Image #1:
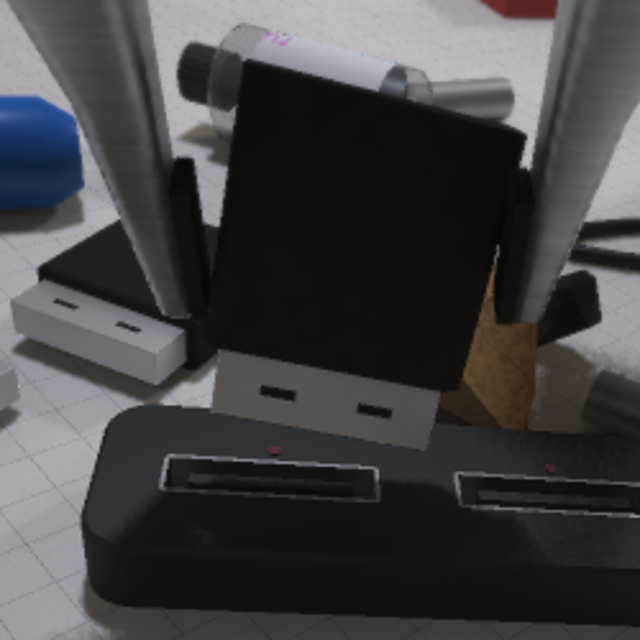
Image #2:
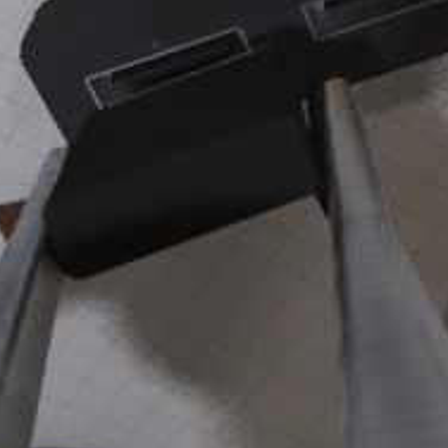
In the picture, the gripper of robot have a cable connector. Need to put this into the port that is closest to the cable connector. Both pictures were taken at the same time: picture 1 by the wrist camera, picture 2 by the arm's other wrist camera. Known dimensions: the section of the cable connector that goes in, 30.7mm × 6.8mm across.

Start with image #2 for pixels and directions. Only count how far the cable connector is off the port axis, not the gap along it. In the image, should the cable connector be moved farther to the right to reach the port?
No

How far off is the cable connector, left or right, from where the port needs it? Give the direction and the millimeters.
5.4 mm right

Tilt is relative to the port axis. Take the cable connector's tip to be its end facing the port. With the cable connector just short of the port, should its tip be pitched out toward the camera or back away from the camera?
Out toward the camera

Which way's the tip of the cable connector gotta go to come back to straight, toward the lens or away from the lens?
Toward

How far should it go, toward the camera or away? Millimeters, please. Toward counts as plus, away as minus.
-3.4 mm

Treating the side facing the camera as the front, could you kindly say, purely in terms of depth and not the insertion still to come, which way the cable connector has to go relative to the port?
Toward the back
